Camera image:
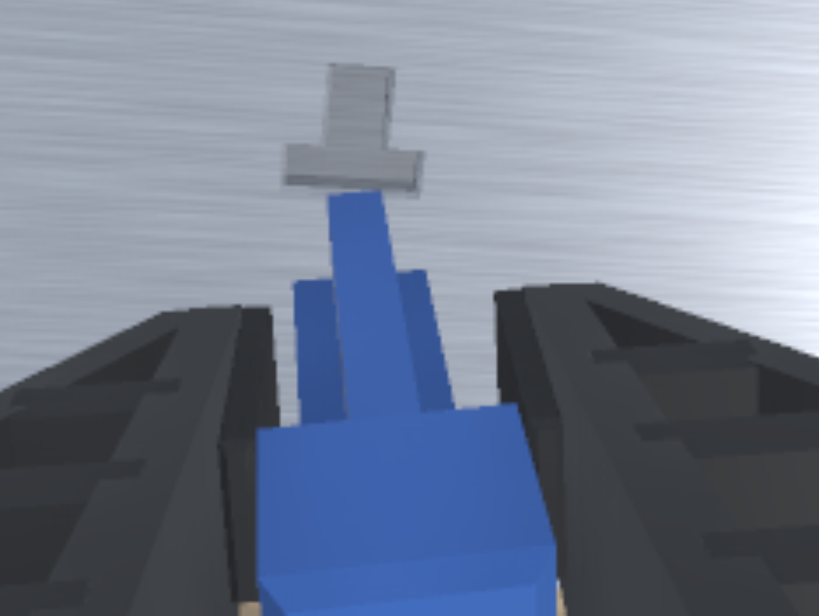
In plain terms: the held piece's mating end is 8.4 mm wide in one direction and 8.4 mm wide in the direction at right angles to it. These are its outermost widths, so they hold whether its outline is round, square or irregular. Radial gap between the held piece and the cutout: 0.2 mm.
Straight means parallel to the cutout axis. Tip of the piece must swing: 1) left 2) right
2
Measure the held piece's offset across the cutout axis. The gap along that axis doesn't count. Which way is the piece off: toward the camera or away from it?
Away from the camera, 4.6 mm.
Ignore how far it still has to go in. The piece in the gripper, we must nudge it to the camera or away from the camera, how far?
To the camera, 4.6 mm.
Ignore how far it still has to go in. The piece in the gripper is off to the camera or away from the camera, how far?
Away from the camera, 4.6 mm.
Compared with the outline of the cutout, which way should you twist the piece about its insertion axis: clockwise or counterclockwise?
Twist it clockwise.
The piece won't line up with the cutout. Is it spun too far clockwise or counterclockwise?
It's spun 8.0° too far counterclockwise.
